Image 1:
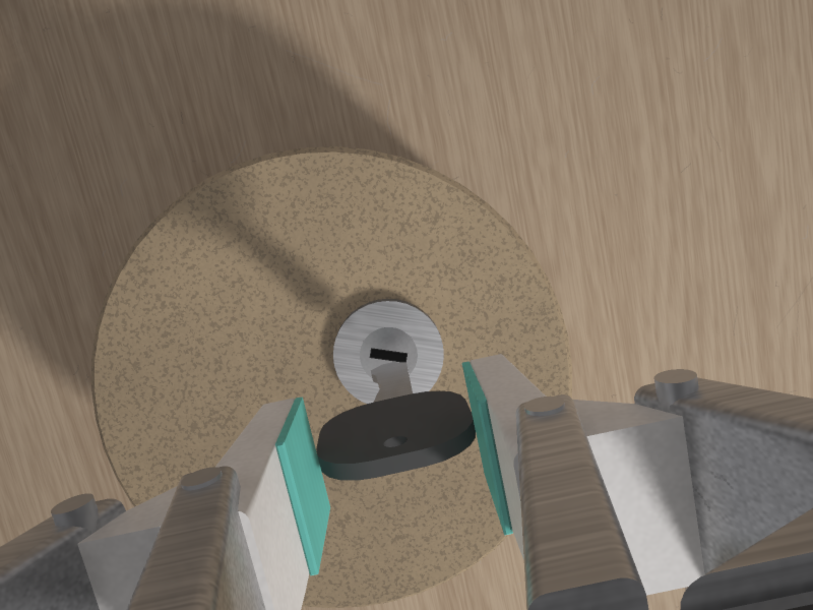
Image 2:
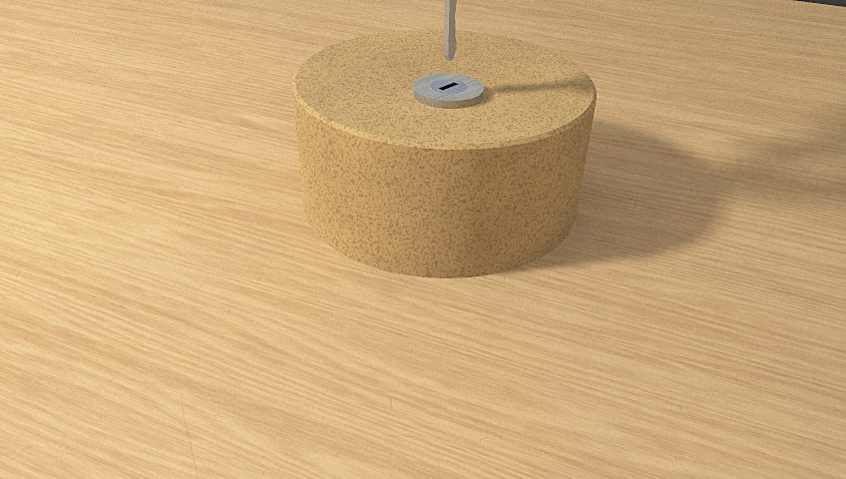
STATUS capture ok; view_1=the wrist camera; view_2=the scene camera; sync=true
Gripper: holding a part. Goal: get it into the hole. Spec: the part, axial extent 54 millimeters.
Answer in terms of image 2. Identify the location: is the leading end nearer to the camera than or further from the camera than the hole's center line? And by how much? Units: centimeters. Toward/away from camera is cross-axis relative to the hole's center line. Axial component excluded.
Nearer, 0.01 cm
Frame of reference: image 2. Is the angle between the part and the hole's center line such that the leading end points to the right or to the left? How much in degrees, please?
Right, 1°
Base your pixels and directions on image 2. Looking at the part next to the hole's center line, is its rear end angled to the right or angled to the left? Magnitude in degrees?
Left, 1°
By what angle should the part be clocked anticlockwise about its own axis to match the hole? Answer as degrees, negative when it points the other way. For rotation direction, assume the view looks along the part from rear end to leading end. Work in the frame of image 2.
-21
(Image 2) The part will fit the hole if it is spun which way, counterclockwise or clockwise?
clockwise
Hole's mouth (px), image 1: (388, 355)
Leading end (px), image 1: (388, 366)
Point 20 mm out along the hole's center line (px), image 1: (388, 378)
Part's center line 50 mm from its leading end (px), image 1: (397, 453)
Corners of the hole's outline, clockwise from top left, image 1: (370, 347), (407, 353), (406, 363), (369, 357)
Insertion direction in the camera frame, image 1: [-0.03, -0.18, 0.98]
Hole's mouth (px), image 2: (448, 86)
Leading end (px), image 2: (449, 59)
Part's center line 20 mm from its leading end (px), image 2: (451, 7)
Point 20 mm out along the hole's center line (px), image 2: (450, 36)
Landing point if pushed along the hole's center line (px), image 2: (448, 86)
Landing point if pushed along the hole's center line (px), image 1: (388, 355)
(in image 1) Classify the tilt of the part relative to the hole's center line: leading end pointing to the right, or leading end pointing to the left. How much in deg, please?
Left, 2°
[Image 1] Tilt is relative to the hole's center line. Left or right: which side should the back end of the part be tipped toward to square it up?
Left
